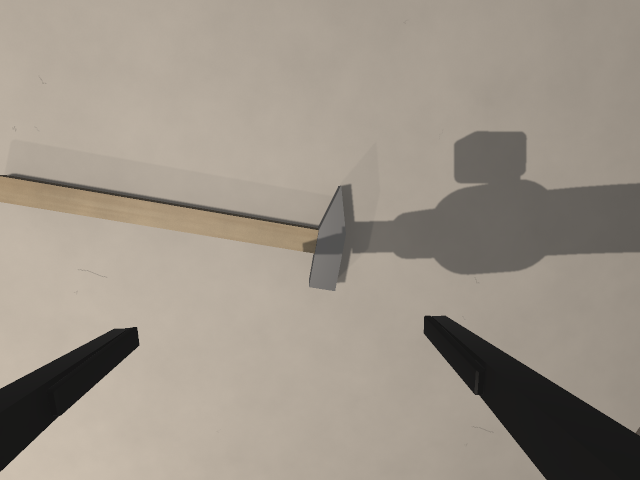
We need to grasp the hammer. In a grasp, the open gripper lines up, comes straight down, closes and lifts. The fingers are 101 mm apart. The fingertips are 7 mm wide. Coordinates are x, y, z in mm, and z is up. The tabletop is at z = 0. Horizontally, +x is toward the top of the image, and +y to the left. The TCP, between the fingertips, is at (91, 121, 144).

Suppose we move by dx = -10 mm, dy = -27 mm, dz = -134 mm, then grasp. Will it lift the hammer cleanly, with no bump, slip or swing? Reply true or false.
true

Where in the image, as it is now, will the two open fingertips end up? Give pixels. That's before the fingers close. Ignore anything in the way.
(269, 267) and (391, 263)

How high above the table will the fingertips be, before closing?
10 mm
